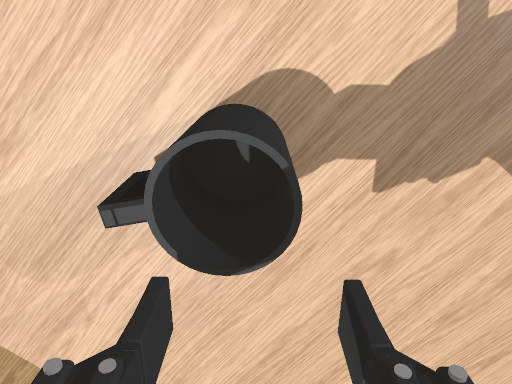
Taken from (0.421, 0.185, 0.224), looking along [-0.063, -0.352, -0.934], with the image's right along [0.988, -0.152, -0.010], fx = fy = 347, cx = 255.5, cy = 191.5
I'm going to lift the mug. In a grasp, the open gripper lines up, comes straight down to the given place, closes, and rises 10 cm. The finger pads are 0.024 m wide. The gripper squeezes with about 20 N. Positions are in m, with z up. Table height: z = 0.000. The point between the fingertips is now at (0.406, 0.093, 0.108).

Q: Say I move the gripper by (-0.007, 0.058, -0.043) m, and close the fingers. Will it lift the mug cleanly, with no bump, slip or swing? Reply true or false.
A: true
